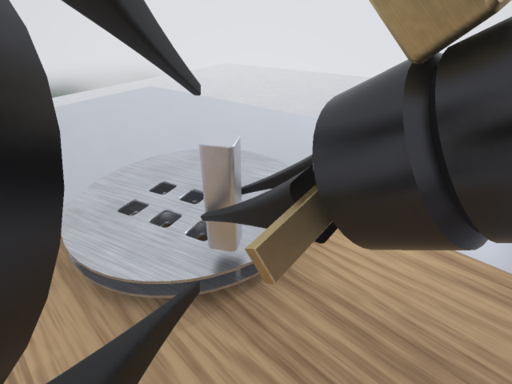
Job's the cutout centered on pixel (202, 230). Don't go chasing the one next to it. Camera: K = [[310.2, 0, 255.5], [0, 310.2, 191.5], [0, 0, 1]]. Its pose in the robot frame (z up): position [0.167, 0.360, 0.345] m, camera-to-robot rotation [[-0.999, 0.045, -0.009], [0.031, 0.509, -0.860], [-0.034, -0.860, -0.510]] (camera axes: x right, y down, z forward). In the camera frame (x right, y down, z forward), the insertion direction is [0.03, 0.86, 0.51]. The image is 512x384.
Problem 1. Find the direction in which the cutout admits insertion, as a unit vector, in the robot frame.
[0.00, 0.00, -1.00]

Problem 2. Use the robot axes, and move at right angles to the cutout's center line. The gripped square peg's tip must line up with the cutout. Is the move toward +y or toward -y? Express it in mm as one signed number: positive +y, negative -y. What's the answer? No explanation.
-34

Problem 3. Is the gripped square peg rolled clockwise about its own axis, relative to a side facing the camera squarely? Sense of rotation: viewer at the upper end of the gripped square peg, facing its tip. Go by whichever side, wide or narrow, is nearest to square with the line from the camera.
Yes

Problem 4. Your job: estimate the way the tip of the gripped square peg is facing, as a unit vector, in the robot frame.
[0.04, -0.02, -1.00]

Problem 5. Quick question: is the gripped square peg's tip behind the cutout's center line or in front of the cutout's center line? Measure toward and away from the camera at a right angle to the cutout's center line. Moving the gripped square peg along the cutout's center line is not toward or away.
In front

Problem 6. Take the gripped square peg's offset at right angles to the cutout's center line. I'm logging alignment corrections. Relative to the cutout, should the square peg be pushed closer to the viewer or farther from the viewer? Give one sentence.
It should be pushed farther from the viewer.

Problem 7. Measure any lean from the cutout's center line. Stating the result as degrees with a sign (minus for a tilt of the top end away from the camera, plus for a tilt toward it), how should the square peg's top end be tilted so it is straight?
-2°

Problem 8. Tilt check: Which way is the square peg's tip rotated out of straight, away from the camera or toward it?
The tip is rotated 2° away from the camera.

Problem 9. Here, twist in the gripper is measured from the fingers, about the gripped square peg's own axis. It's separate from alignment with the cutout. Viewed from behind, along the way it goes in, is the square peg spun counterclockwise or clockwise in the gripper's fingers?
counterclockwise

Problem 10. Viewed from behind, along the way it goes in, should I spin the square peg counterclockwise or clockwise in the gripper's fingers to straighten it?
clockwise

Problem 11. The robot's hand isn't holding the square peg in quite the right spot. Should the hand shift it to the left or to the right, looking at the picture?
It should shift it to the left.

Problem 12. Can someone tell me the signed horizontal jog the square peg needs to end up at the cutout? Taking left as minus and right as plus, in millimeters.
-19 mm

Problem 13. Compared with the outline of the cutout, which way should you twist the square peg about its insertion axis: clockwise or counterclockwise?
Twist it clockwise.

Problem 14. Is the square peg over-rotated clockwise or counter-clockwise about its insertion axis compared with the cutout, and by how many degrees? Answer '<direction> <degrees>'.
counter-clockwise 17

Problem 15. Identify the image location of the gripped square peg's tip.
(225, 240)

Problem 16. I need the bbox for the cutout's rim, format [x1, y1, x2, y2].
[183, 219, 221, 241]

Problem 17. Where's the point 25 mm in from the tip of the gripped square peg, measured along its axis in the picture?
(224, 216)

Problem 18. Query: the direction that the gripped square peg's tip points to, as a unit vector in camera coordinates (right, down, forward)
[-0.01, 0.85, 0.53]

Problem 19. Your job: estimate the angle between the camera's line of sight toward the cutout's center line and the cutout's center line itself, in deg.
53

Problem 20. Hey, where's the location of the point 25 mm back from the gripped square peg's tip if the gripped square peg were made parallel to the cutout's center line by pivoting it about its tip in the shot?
(222, 216)

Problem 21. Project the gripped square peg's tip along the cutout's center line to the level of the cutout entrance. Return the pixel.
(227, 253)
